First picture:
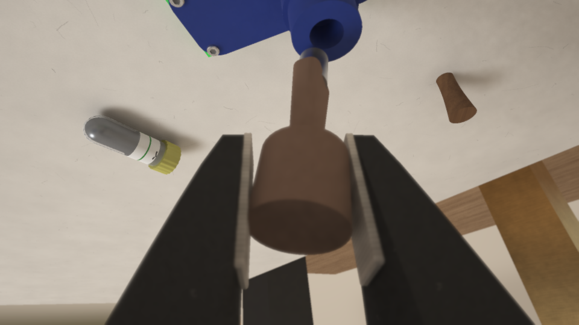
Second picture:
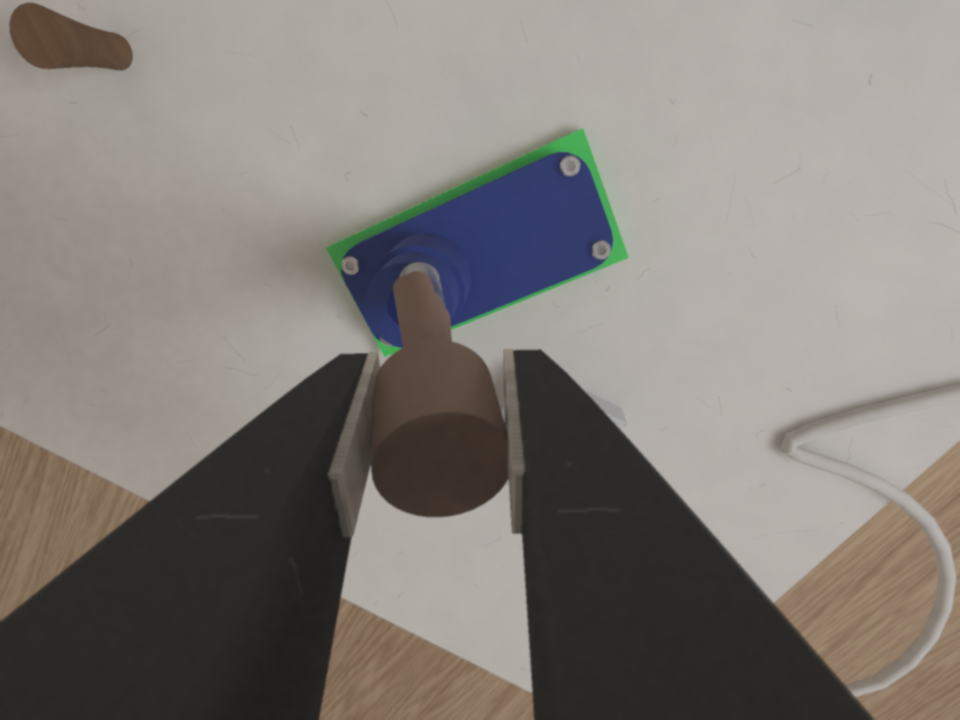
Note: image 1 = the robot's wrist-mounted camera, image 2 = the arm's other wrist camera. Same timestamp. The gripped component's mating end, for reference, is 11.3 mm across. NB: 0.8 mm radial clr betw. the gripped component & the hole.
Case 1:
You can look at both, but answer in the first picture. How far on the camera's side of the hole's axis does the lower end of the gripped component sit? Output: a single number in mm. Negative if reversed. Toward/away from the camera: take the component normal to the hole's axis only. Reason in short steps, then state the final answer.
The first picture: leading end at (313, 60), hole at (326, 34)
The second picture: leading end at (419, 280), hole at (408, 307)
Let g be the gap along the axis, d the offset away from the first picture's camera, and s the offset to the right in the first picture
s ≈ -6.8 mm
In the first picture it looks 7.5 mm out along the axis: 0.62 g + 0.78 d + 0.04 s = 7.5
In the second picture it looks -7.9 mm out along the axis: 0.34 g - 0.57 d + 0.75 s = -7.9
Solving: g = 3.6 mm, d = 7.1 mm
Answer: -7.1
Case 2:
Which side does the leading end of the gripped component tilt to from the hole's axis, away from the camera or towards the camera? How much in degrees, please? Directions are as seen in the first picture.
Away, 14 deg
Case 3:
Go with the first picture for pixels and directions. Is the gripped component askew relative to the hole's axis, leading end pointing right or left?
Right
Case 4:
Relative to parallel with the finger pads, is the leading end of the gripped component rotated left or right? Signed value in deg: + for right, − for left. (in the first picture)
+8
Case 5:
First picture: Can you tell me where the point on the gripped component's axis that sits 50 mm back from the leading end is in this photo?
(305, 152)
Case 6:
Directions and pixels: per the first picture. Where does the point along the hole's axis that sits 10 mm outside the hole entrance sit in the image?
(331, 52)
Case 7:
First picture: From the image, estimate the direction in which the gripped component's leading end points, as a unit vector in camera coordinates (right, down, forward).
[0.10, -0.74, 0.67]
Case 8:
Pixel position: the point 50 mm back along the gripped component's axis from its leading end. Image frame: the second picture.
(432, 384)
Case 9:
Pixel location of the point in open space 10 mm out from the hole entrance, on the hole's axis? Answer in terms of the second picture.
(402, 317)
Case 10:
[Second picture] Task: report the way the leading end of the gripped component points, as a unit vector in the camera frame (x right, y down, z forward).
[-0.14, -0.54, 0.83]
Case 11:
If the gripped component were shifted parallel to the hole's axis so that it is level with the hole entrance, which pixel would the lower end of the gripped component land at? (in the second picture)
(421, 277)
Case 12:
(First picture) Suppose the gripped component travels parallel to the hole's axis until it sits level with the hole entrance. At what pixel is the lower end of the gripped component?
(312, 54)
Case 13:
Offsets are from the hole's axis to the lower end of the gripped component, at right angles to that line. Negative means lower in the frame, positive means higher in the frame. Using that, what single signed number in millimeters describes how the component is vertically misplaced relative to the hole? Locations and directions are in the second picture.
+8.9 mm
